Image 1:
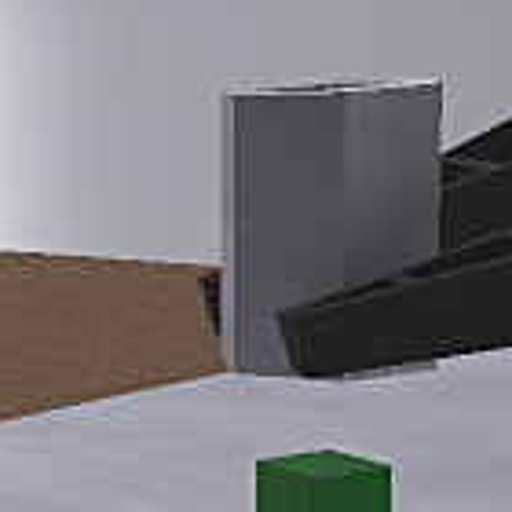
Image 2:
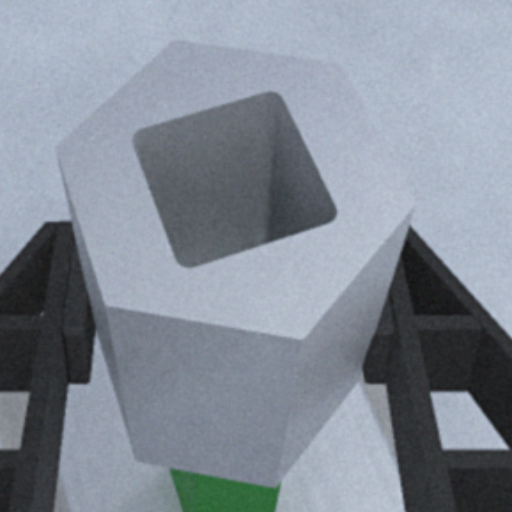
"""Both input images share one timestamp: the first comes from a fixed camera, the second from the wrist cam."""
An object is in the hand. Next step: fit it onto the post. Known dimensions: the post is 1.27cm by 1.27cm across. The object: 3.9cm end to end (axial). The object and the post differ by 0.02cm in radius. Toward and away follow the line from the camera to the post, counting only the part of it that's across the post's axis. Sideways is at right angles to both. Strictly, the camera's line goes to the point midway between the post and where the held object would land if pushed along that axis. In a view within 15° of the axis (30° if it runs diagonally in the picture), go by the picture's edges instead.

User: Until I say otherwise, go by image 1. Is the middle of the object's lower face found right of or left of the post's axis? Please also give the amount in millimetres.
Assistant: 0 mm
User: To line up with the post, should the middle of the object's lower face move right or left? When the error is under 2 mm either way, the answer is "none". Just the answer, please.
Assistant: none
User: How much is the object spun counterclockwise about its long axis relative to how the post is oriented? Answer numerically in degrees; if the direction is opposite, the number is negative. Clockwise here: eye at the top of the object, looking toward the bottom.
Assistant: 0.0
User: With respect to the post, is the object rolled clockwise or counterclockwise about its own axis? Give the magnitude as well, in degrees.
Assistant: 0.0°
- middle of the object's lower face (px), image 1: (324, 362)
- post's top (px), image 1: (322, 463)
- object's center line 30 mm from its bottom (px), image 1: (326, 150)
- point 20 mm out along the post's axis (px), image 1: (323, 325)
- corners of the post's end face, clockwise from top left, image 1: (253, 460), (330, 449), (394, 466), (315, 478)
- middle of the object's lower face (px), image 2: (226, 358)
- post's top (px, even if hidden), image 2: (225, 403)
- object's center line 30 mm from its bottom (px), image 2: (230, 227)
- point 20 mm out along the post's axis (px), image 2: (228, 338)
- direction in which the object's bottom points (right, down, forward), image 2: [0.00, 0.60, 0.80]
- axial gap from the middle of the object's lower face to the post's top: 15 mm
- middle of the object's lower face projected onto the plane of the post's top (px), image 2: (224, 404)
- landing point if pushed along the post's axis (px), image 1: (323, 463)
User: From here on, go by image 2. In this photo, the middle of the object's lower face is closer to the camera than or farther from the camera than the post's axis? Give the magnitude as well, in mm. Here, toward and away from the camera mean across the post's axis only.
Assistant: 0 mm
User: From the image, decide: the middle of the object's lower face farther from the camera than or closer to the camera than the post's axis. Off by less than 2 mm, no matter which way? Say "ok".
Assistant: ok
